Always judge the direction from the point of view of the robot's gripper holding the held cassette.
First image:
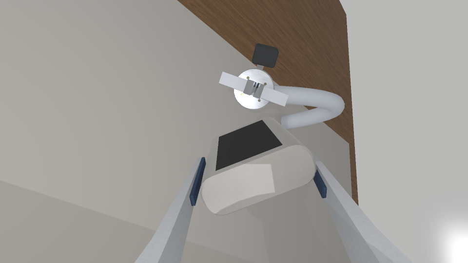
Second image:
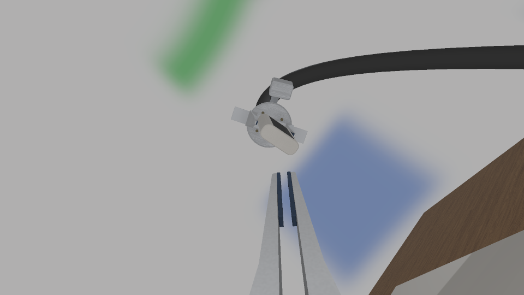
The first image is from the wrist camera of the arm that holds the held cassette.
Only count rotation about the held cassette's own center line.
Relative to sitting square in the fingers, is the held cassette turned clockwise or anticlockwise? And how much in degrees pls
16° anticlockwise
